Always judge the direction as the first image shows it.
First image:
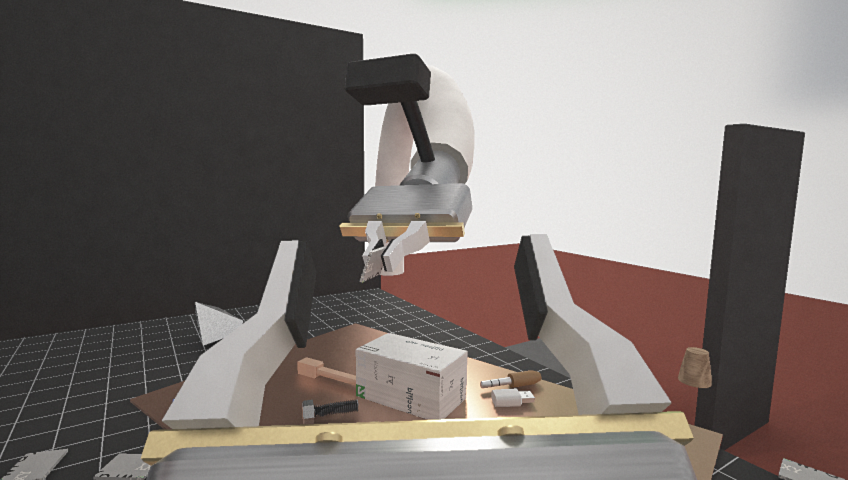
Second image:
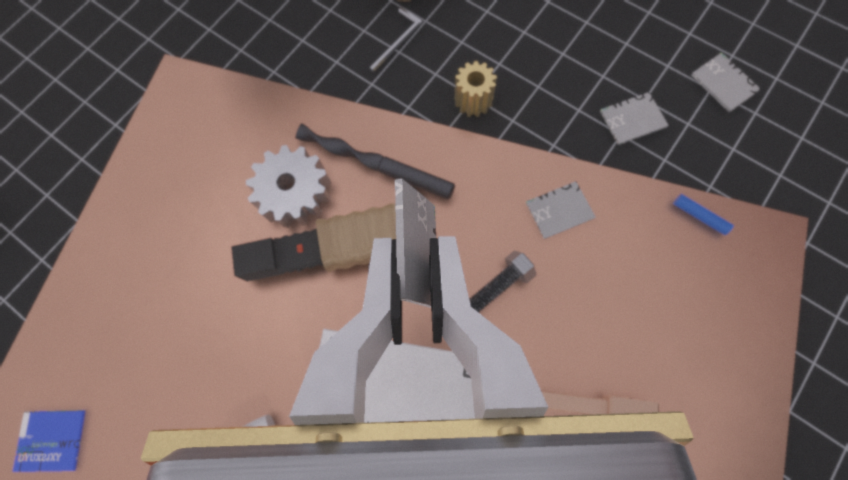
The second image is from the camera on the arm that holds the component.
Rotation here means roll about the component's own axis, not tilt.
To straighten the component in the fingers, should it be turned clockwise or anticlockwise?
anticlockwise
